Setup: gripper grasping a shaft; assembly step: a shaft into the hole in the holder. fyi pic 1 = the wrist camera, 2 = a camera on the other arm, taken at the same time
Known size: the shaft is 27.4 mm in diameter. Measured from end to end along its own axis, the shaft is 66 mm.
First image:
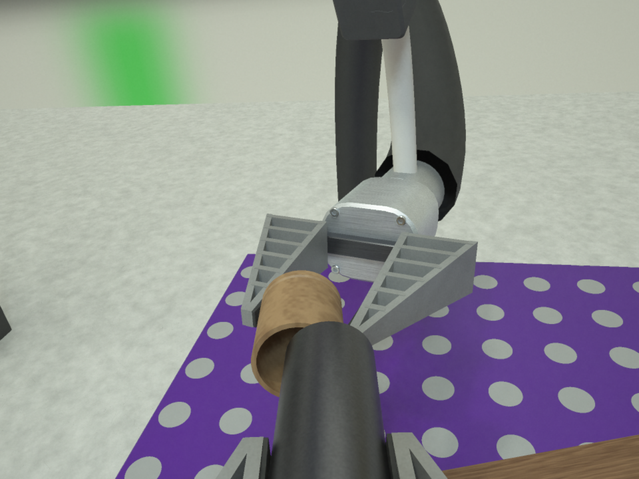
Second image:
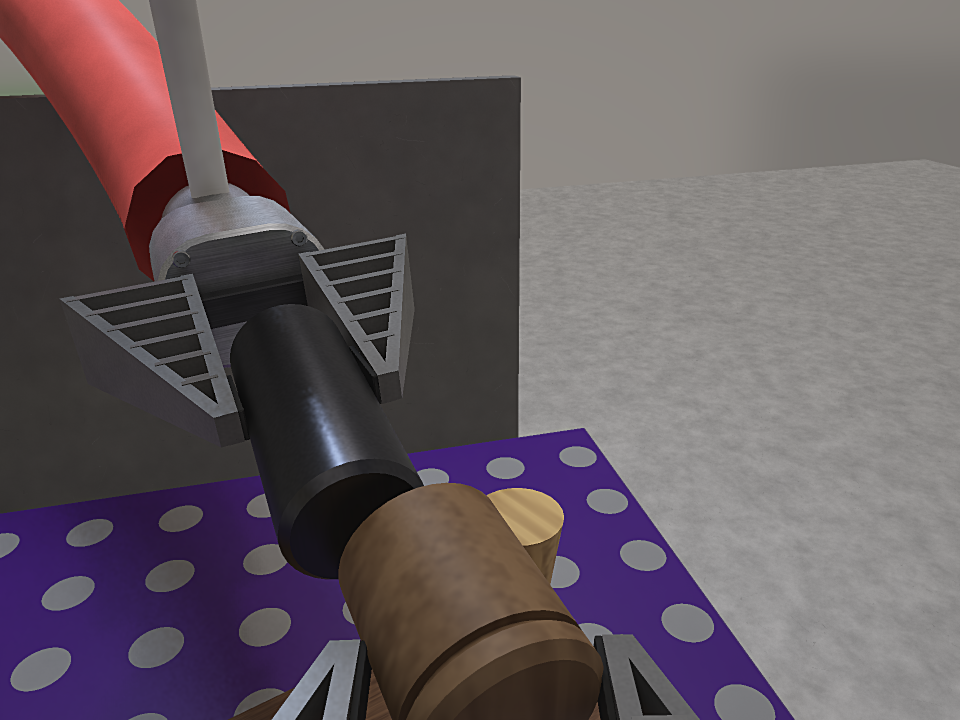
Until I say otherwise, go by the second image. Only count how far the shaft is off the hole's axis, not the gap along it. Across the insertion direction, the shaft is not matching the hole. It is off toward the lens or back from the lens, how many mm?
Toward the lens, 8.6 mm.

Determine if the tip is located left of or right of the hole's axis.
Left

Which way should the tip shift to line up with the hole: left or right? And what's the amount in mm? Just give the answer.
Right, 8.1 mm

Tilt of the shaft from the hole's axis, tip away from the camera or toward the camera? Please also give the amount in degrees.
Toward, 1°

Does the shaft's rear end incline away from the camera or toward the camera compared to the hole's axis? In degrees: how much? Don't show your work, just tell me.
Away, 1°

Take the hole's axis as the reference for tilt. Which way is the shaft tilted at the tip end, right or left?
Left

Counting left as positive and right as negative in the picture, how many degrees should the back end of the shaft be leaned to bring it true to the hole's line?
2°
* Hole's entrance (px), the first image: (299, 363)
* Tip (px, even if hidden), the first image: (329, 355)
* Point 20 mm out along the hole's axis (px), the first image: (297, 407)
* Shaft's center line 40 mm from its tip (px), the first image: (329, 461)
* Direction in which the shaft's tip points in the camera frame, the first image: [0.02, -0.41, 0.91]
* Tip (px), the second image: (358, 527)
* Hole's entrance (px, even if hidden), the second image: (422, 552)
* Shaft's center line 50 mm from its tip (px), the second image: (300, 384)
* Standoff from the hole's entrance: 4.7 mm
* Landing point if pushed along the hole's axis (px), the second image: (366, 545)
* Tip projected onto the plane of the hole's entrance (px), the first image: (329, 346)

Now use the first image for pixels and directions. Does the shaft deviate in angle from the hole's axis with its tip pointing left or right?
Right
